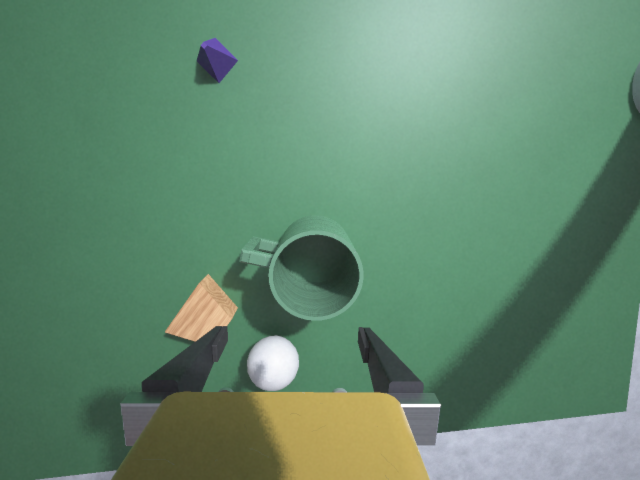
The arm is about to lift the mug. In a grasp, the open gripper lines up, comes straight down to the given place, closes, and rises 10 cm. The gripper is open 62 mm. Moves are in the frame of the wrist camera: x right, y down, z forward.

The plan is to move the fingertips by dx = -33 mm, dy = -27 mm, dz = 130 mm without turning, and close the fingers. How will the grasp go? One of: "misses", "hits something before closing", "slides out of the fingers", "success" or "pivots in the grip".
success

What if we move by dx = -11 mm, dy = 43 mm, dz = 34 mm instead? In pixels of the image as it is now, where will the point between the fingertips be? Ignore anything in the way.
[279, 389]

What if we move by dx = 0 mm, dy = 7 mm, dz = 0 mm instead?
[293, 347]
